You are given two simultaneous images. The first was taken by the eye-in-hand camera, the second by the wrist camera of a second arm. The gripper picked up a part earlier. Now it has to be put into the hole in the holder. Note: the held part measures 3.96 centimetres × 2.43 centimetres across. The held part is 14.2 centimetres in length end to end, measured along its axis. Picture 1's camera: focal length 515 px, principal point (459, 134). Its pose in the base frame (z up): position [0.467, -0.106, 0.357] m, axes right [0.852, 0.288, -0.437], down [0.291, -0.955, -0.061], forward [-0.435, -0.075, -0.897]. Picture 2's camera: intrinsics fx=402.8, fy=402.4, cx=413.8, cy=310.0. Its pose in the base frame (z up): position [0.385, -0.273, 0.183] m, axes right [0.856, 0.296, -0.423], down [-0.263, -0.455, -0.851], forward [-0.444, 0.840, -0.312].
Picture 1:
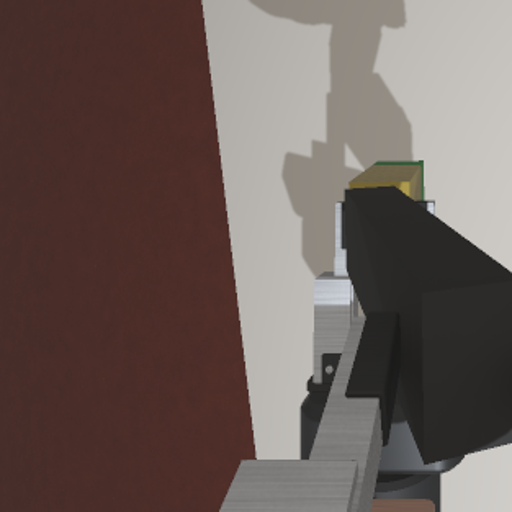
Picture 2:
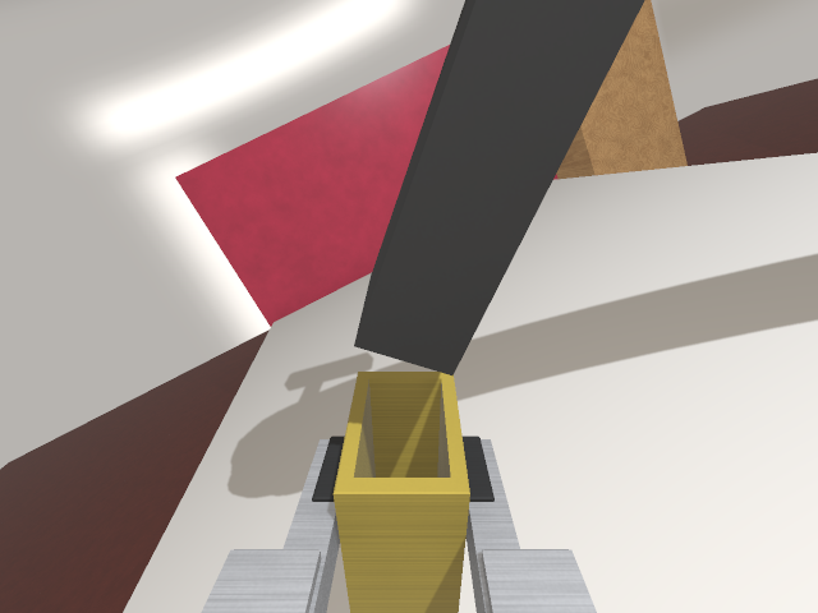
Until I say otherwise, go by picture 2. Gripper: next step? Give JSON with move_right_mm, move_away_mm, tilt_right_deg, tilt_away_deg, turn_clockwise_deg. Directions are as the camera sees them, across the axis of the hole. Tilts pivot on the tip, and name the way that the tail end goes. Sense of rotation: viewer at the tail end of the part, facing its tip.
{"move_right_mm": -0.9, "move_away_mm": -7.0, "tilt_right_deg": -20, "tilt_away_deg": 0, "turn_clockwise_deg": 0}
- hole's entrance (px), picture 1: (379, 225)
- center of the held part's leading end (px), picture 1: (370, 227)
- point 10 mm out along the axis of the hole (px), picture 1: (376, 230)
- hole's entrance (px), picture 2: (403, 421)
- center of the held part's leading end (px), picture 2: (405, 319)
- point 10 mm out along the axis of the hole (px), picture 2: (403, 394)
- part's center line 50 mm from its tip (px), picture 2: (482, 133)
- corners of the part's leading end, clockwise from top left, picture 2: (370, 276), (442, 300), (452, 376), (353, 346)
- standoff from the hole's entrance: 31 mm
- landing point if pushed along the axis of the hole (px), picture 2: (406, 404)
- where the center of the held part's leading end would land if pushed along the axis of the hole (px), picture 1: (380, 213)
